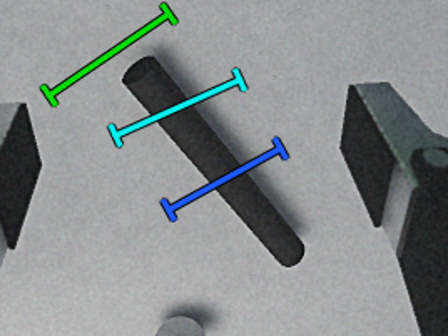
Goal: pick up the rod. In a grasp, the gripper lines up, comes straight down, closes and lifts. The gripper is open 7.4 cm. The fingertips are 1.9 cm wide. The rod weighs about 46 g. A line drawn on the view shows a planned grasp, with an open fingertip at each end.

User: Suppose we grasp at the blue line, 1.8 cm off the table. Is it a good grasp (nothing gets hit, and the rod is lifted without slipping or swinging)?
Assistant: No.
